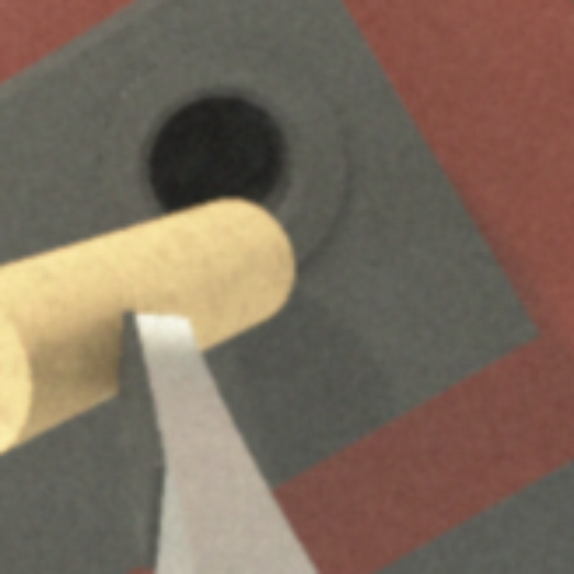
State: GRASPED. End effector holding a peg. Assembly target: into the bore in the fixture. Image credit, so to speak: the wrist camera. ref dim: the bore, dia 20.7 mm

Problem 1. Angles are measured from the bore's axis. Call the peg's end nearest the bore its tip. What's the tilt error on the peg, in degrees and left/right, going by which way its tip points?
31.2° right
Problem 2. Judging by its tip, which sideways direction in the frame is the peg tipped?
Right
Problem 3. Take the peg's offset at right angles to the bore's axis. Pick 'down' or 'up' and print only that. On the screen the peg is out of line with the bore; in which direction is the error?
down
